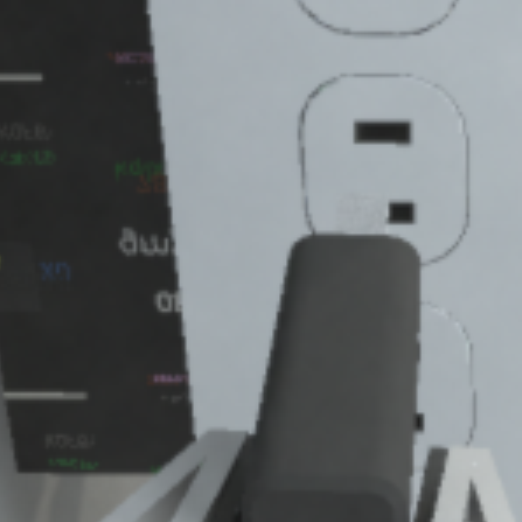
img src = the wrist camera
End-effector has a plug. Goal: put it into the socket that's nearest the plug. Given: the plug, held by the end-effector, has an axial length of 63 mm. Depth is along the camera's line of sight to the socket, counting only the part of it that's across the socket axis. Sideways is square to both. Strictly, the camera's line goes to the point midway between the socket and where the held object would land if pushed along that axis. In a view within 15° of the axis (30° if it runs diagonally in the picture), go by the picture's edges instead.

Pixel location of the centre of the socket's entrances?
[384, 173]

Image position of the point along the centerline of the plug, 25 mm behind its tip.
[350, 349]

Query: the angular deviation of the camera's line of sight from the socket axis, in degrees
22.9

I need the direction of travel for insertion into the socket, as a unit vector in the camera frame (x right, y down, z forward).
[-0.01, -0.41, 0.91]

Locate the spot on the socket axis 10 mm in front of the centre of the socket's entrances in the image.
[374, 198]

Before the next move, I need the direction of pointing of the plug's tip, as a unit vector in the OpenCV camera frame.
[-0.09, -0.52, 0.85]

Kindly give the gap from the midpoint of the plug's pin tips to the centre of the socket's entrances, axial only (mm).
33

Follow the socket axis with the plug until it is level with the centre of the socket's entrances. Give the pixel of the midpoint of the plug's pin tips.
[397, 148]

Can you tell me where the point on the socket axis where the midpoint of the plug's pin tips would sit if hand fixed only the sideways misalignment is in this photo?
[348, 267]

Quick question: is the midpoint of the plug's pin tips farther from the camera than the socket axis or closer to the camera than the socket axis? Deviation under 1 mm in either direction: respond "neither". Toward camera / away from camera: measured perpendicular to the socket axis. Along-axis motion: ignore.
Closer

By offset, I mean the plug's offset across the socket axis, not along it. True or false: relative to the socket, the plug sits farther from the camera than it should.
False

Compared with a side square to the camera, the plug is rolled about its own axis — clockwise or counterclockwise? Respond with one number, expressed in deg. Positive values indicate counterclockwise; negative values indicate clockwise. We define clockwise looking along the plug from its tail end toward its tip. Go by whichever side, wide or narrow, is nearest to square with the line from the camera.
5.5

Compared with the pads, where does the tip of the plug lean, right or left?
Left

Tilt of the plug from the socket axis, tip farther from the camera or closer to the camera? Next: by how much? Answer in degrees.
4.7° closer

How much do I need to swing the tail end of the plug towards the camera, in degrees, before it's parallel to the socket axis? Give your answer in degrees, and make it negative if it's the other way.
4.7

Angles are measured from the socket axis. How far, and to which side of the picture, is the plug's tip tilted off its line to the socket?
6.8° to the left
